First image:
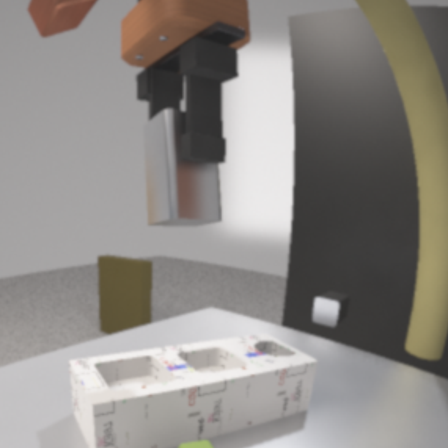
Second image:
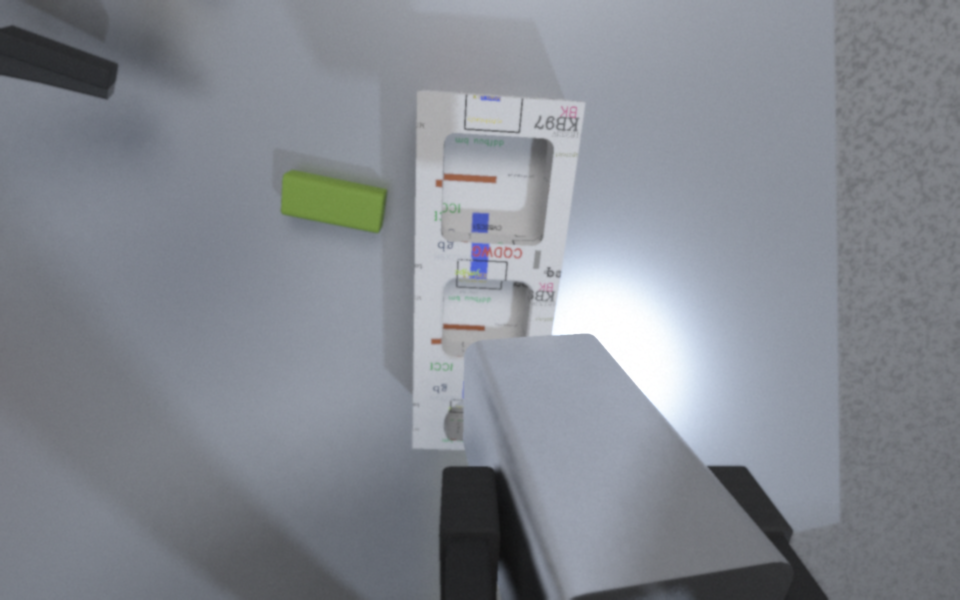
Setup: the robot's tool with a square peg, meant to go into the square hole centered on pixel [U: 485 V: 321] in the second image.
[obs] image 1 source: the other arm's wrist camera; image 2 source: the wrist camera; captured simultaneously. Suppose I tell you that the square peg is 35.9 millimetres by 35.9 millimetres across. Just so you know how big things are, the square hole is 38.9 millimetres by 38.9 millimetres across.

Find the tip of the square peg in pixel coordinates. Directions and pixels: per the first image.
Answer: (184, 222)
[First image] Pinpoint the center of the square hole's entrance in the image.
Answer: (212, 358)
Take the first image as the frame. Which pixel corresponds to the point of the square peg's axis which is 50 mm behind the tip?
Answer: (179, 147)
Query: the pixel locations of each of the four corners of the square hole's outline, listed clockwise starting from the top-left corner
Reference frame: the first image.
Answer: (174, 352), (220, 345), (251, 365), (201, 374)
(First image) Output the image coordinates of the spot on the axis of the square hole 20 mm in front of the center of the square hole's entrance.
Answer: (214, 331)
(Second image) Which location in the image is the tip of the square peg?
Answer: (529, 395)
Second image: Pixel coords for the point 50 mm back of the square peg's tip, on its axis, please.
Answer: (608, 556)
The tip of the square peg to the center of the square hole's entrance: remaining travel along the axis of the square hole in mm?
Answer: 91.4 mm
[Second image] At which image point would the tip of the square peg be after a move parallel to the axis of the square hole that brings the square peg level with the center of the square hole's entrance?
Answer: (504, 276)
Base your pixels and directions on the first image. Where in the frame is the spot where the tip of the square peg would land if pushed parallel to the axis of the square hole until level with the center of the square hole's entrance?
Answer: (179, 359)
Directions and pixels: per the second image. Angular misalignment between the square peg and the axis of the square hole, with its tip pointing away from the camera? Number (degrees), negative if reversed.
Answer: -3
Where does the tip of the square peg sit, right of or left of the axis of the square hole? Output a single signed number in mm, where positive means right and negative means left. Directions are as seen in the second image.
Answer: 11.1
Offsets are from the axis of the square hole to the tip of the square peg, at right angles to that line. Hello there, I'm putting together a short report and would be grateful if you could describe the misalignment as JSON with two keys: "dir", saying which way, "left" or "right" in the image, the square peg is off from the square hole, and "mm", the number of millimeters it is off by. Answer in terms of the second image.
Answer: {"dir": "right", "mm": 11.1}
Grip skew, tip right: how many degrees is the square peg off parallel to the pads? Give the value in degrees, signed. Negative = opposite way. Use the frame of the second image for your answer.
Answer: -9
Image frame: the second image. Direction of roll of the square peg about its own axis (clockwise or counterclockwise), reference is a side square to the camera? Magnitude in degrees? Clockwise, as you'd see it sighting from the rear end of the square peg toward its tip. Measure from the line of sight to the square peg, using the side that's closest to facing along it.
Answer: clockwise, 25°
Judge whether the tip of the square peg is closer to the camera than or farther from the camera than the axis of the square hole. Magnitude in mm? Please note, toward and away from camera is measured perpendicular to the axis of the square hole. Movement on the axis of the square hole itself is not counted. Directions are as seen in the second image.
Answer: closer, 20.1 mm
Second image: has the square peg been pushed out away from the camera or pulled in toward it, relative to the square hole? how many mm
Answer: pulled in toward the camera, 20.1 mm
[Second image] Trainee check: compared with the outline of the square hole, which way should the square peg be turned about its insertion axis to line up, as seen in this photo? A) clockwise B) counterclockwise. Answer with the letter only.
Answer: A
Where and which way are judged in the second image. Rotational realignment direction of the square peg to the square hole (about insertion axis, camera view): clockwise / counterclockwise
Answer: clockwise
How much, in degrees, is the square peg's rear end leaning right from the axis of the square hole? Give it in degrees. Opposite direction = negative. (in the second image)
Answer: 9
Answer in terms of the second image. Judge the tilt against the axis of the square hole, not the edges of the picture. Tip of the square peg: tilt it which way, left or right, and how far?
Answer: 9° to the right
